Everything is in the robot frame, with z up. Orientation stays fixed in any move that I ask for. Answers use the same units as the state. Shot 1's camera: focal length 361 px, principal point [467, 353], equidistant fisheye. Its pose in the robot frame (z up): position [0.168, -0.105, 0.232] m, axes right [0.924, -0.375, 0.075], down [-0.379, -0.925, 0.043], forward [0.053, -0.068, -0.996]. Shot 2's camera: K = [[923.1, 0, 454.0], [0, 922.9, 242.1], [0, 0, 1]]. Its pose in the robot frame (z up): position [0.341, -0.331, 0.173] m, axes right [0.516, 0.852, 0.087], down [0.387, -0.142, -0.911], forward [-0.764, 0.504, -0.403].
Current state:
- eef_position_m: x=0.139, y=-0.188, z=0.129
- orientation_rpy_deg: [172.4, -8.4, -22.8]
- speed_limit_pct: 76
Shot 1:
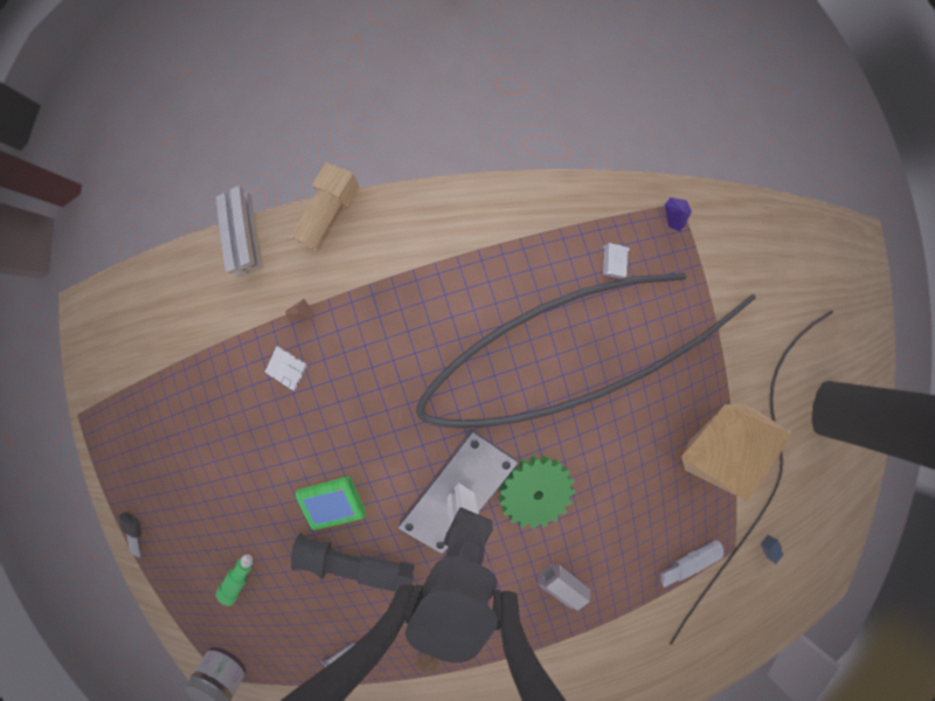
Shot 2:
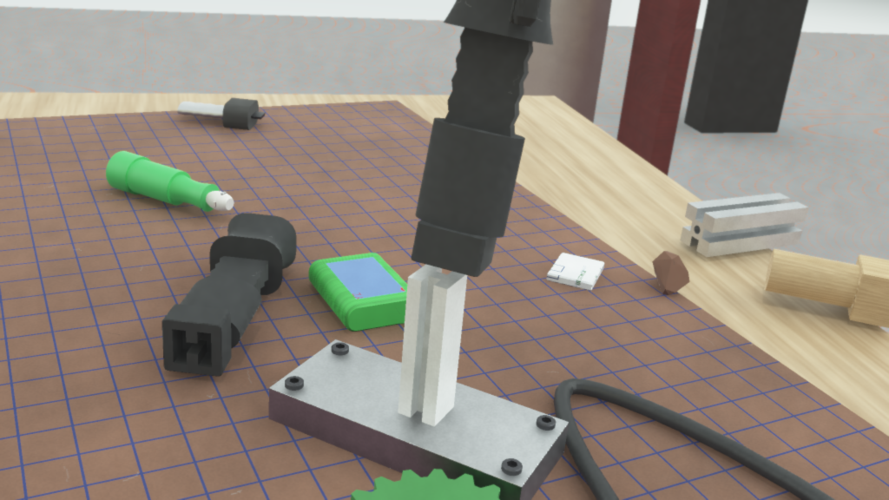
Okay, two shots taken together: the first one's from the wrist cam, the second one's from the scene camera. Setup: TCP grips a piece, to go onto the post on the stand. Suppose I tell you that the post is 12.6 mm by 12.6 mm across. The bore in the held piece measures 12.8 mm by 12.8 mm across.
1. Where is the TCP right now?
x=0.139, y=-0.188, z=0.129
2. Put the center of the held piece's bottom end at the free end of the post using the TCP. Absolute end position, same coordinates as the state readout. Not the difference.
x=0.136, y=-0.191, z=0.124
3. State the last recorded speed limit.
76%
